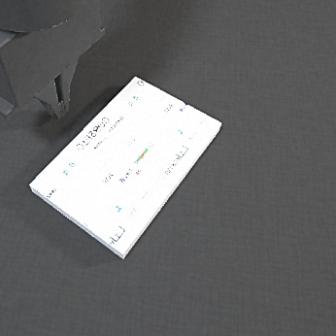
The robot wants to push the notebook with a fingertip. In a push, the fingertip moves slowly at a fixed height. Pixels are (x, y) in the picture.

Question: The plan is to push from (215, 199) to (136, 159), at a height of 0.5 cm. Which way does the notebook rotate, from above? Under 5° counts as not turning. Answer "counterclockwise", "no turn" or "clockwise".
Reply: no turn
